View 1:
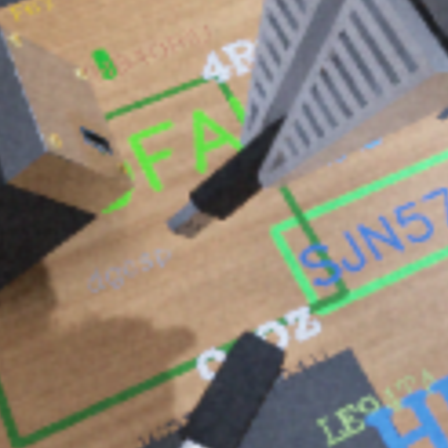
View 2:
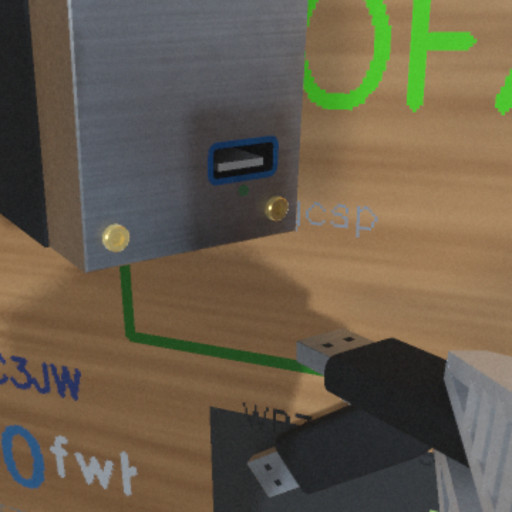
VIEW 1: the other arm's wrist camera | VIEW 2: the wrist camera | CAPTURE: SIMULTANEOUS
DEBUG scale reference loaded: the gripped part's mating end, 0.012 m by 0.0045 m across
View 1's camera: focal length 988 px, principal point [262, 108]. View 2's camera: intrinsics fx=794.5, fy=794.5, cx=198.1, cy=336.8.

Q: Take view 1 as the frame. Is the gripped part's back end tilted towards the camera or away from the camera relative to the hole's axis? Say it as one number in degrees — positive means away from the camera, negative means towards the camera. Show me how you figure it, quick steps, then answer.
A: If it were straight, the gripped part would be seen about 68° from end-on
It's seen about 70° from end-on
Its back end leans 70 - 68 = 2° away from the camera, so its tip points towards the camera
=> 2
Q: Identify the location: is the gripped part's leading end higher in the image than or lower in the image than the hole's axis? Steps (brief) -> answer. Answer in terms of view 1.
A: Tip at [178, 231], hole at [96, 140]
Gap along the axis ≈ 6.7 mm
Pushed straight in, it lands at [162, 242]
Its miss has a component of 121.1 px down in the image
Scale that way ≈ 3.08 px/mm
Offset = 121.1 / 3.08 = 39.3 mm
=> lower
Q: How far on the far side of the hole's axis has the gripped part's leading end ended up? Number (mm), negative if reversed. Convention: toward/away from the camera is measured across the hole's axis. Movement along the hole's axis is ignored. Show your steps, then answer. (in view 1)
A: View 1: tip at [178, 231], hole at [96, 140]
View 2: tip at [319, 344], hole at [243, 160]
Let g be the gap along the axis, d the offset away from view 1's camera, and s the offset downward in view 1
s ≈ 39.3 mm
In view 1 it looks 2.2 mm out along the axis: 0.92 g + 0.38 d - 0.02 s = 2.2
In view 2 it looks 28.9 mm across the axis (down is positive): -0.82 d + 0.57 s = 28.9
Solving: g = 6.5 mm, d = -7.9 mm
=> -7.9
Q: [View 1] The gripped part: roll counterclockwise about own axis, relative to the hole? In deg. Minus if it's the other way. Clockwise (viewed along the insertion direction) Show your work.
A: Across its tip, its midline runs from [175, 225] to [181, 236]
Matched to the hole, that would run from [175, 225] to [181, 236]
So it's rolled about 0°
=> 0
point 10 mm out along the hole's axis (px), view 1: [119, 123]
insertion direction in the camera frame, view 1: [-0.78, 0.58, 0.24]
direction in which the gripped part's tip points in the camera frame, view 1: [-0.74, 0.64, 0.20]
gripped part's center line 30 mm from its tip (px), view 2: [432, 397]
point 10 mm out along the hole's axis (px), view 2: [277, 172]
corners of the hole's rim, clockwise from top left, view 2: [213, 149], [273, 141], [272, 170], [213, 179]
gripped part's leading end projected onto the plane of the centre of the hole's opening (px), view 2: [298, 331]
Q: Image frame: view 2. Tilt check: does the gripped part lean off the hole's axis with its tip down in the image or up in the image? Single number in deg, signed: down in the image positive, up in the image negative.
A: 4
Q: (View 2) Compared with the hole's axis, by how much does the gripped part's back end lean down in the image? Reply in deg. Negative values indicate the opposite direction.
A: -4
